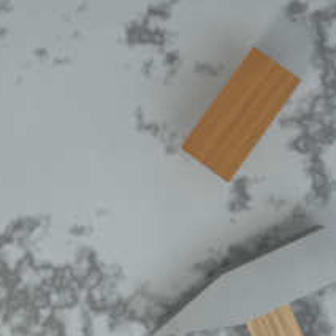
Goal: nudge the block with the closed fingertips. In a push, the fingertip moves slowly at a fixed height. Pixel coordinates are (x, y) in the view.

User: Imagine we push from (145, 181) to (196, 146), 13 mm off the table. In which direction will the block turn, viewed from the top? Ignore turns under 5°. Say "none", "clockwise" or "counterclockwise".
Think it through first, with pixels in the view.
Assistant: In the view, it goes mostly right.
The center of mass is at (239, 116).
The push's line passes through the center of mass.
Pushing right, through the center of mass, slides it with almost no turn.
Answer: none
